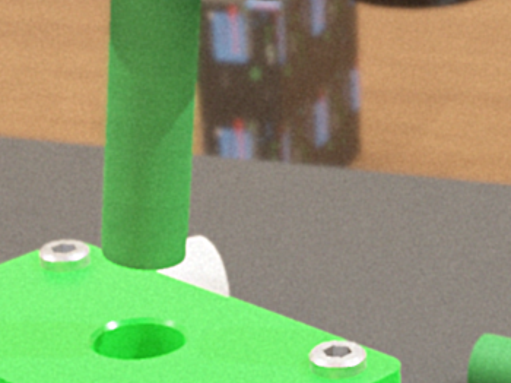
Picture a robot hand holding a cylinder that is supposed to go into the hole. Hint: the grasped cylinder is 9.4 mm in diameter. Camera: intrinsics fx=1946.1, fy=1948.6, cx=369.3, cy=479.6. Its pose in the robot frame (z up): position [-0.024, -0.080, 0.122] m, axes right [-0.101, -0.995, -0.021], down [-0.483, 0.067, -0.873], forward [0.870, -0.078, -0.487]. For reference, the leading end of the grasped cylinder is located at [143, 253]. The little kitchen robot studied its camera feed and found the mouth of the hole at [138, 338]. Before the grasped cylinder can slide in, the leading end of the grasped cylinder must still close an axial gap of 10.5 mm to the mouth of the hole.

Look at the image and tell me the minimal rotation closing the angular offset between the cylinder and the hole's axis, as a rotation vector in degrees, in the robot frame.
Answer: [-7, 2, 0]
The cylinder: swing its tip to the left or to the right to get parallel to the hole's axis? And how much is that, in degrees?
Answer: Right, 7°
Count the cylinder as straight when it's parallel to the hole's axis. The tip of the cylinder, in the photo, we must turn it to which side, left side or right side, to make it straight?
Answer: right
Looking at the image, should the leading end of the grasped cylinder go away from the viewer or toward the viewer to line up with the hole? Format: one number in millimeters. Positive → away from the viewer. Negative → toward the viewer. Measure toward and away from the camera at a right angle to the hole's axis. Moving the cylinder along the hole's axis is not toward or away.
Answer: +0.7
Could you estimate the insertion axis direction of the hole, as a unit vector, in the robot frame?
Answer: [0.00, 0.00, -1.00]
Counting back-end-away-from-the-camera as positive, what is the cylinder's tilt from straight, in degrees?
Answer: -2 degrees
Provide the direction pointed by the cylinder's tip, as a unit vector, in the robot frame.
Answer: [0.03, 0.12, -0.99]
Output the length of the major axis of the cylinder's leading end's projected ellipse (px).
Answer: 85 px
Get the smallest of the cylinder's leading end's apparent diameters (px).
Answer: 34 px
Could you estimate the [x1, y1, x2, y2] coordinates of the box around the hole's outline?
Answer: [92, 319, 184, 358]
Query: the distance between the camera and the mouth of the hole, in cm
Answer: 22.1 cm
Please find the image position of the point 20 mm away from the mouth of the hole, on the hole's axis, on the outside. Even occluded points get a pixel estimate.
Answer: [124, 169]
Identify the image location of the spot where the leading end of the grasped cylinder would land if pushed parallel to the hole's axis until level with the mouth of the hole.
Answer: [151, 340]
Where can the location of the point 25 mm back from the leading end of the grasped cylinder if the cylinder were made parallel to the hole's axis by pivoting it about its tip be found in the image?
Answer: [125, 28]
